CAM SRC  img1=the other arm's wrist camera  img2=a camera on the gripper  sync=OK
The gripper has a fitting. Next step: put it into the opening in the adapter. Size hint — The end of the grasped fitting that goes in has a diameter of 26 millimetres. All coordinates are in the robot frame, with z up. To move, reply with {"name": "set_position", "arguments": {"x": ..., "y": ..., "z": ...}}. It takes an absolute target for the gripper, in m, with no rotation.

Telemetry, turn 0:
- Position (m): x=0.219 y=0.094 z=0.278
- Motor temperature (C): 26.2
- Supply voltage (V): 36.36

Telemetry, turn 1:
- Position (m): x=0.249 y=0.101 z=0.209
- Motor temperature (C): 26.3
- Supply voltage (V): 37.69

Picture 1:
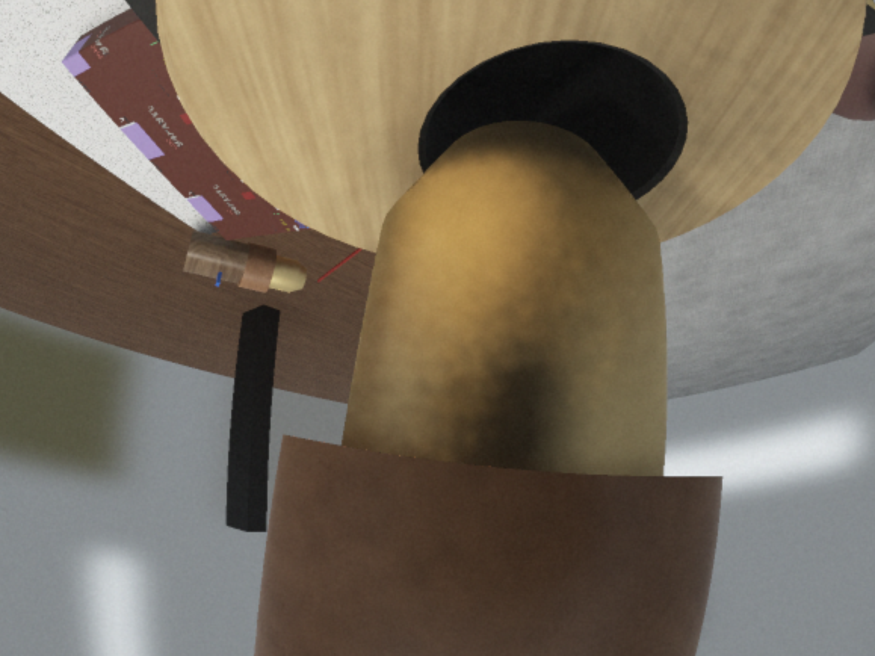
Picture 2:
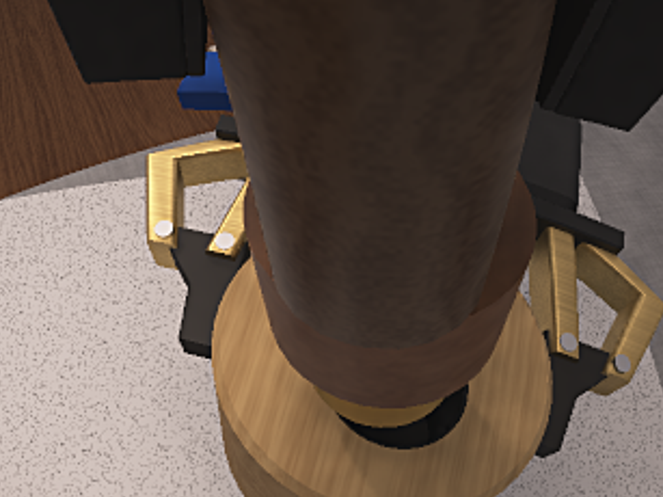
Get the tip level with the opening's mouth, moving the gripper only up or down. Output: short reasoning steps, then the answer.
Now at x=0.249 y=0.101 z=0.209
Move by x=0.000 y=0.000 z=-0.002
x: 0.249 + 0.000 = 0.249
y: 0.101 + 0.000 = 0.101
z: 0.209 - 0.002 = 0.207
So: {"name": "set_position", "arguments": {"x": 0.249, "y": 0.101, "z": 0.207}}
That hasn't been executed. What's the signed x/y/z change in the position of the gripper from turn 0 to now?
x=0.030 y=0.007 z=-0.069
